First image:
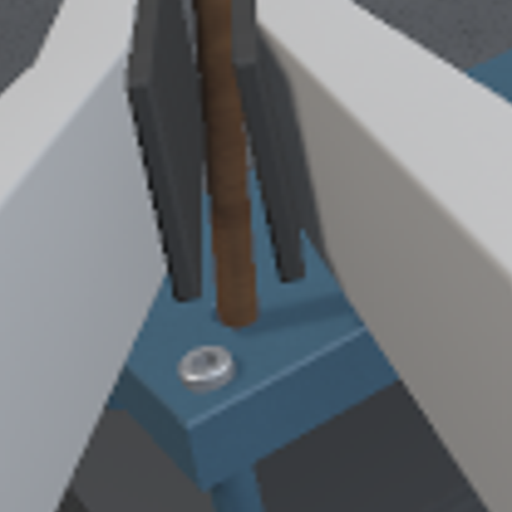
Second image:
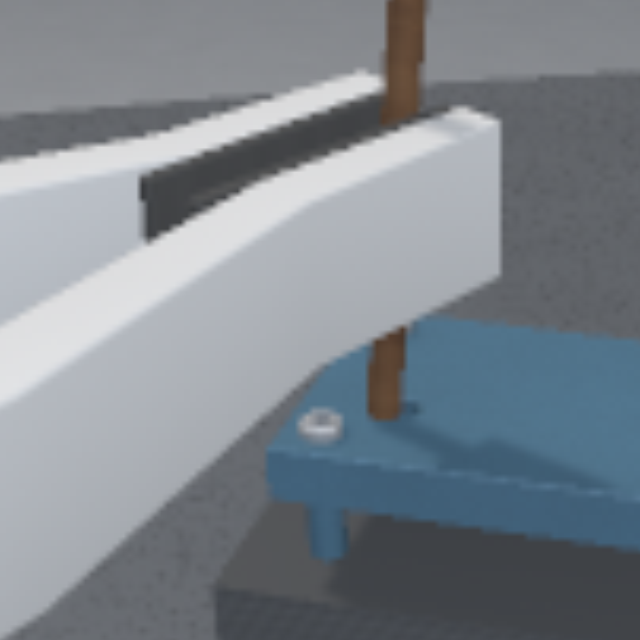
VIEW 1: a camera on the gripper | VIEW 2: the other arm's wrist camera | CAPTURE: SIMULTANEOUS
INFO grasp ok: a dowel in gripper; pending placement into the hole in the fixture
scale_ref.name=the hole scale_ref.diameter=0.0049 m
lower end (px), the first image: (238, 315)
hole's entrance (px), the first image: (231, 308)
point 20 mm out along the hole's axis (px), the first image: (195, 143)
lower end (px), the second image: (384, 411)
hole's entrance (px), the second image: (401, 407)
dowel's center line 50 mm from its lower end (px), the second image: (404, 54)
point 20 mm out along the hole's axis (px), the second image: (396, 266)
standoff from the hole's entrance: 1.3 mm
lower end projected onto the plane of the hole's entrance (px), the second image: (384, 420)
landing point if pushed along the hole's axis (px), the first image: (240, 326)
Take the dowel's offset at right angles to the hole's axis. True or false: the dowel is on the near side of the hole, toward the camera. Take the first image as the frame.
True
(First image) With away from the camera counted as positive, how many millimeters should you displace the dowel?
3.8 mm
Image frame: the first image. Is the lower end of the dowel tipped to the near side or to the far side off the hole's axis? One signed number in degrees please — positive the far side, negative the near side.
2
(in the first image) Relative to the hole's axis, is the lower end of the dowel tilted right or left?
left
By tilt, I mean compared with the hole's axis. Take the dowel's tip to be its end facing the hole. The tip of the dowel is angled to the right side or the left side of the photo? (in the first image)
It is angled to the left side.
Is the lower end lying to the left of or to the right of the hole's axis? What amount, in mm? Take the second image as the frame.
left, 2.2 mm
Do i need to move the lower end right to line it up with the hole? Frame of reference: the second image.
yes
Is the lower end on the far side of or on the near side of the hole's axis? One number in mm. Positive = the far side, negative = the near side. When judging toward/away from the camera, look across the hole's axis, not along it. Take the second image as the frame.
-3.2
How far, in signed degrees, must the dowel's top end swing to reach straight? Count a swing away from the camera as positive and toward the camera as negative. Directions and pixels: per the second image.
+6°
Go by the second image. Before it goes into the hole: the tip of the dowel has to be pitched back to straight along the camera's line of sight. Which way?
Toward the lens
